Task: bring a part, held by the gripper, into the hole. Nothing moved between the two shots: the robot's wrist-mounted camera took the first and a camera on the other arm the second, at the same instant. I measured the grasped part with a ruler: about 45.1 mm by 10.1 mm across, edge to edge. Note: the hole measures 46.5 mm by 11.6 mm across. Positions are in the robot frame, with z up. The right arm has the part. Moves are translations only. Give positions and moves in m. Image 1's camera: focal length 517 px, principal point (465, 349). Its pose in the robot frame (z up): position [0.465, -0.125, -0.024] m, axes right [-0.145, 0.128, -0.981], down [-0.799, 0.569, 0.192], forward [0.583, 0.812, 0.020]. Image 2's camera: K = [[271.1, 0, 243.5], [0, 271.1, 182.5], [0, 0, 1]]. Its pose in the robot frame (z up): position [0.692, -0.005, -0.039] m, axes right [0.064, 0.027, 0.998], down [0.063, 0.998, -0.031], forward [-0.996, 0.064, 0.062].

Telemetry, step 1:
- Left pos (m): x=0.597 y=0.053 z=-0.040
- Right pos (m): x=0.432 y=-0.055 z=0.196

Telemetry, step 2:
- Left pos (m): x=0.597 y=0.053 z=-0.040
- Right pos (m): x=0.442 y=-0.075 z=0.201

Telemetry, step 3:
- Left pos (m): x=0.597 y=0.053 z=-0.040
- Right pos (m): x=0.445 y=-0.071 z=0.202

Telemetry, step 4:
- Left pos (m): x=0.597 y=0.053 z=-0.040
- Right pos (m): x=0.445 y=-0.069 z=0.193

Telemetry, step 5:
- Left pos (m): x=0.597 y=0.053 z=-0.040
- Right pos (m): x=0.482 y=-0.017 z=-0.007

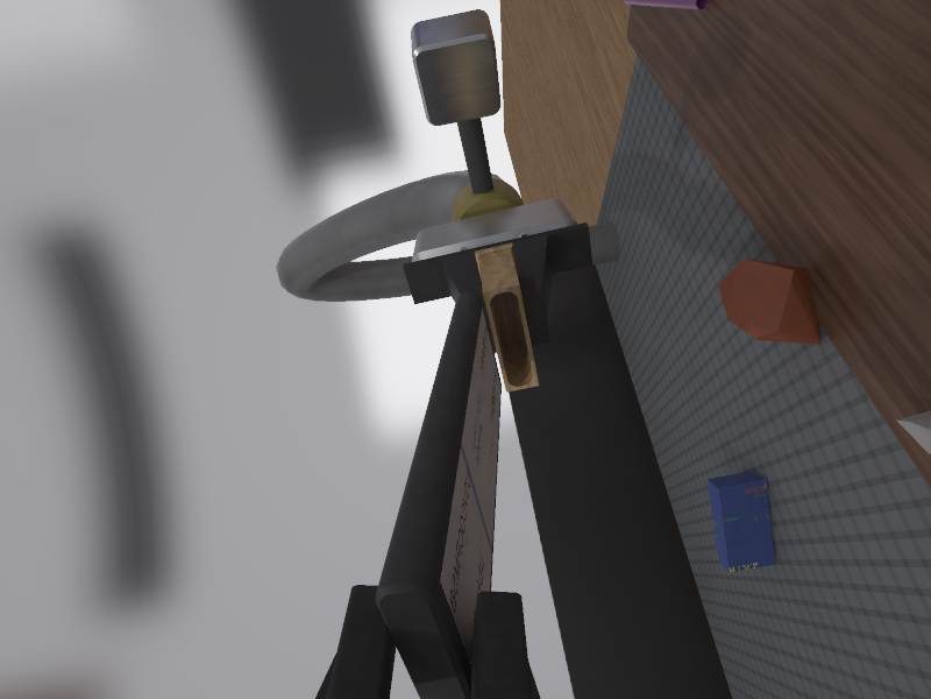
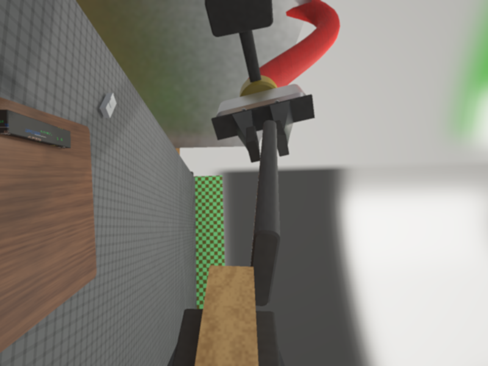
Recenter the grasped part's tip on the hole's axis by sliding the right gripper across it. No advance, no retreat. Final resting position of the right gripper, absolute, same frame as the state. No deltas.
x=0.478 y=-0.009 z=-0.020
